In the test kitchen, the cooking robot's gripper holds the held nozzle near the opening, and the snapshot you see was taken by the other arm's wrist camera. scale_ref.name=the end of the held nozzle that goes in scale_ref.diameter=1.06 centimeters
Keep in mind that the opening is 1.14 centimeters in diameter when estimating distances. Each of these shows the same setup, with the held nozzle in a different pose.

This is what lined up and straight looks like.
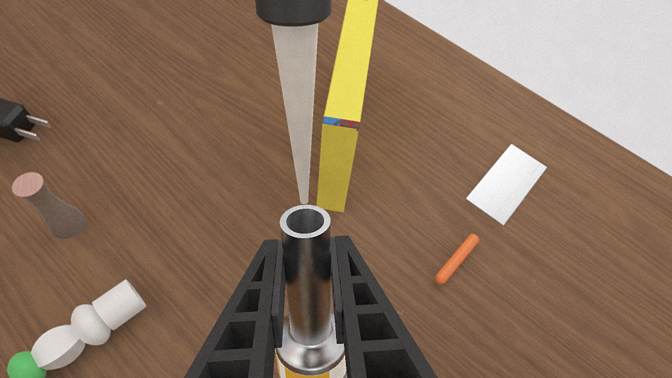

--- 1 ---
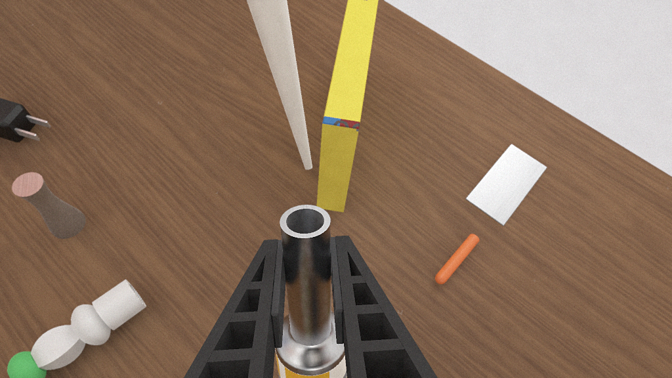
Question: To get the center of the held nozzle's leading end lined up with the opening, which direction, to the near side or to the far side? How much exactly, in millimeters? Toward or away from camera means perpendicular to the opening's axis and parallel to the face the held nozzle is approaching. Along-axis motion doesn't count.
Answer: Near side, 3 mm

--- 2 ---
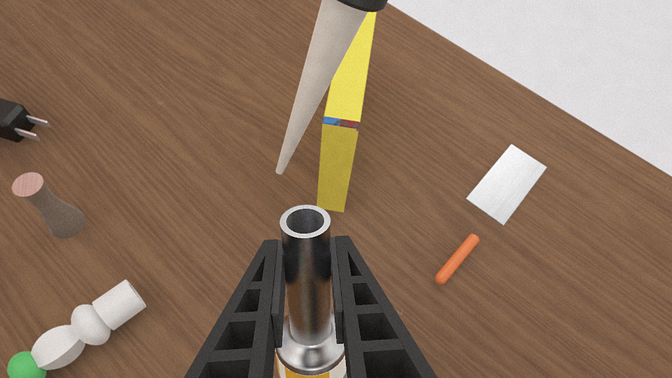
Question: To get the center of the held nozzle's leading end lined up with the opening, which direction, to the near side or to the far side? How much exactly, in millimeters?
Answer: Near side, 5 mm

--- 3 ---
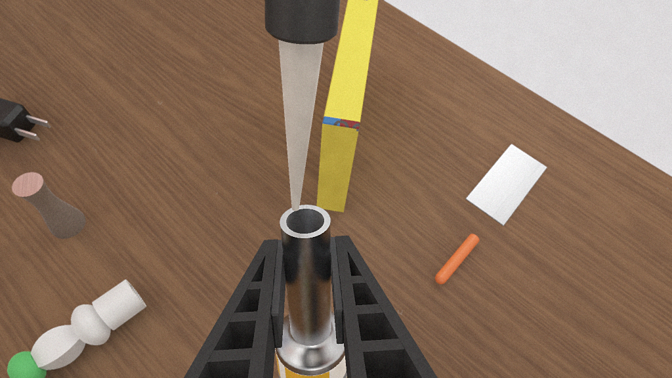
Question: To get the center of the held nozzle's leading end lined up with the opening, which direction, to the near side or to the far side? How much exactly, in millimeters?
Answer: Near side, 2 mm

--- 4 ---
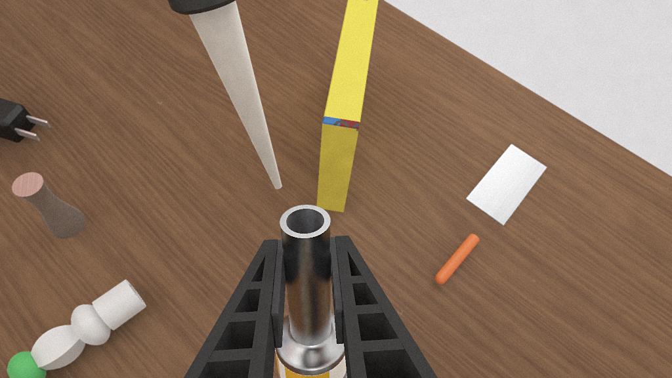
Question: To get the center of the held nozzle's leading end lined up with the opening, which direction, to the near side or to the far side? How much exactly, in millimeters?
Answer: Near side, 3 mm

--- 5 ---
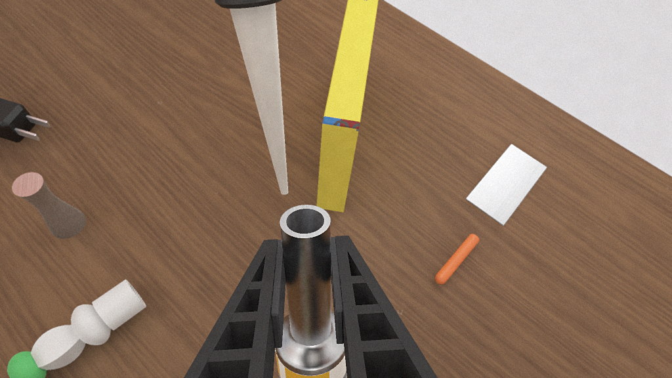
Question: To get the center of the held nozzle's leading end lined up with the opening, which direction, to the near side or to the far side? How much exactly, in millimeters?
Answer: Near side, 3 mm

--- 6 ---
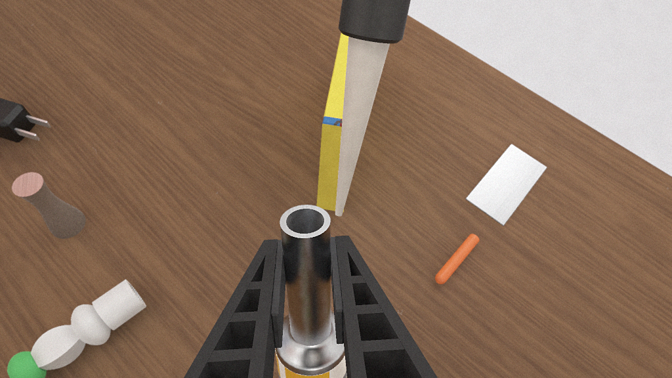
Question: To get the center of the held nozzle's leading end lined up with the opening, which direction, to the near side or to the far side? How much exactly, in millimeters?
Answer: Near side, 2 mm

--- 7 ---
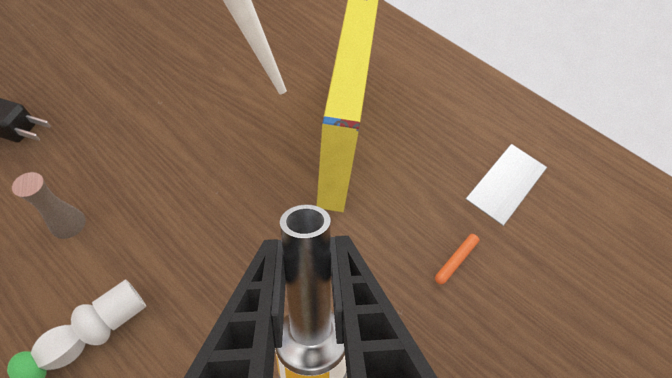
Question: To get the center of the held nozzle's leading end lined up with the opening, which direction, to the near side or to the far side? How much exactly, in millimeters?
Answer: Near side, 10 mm
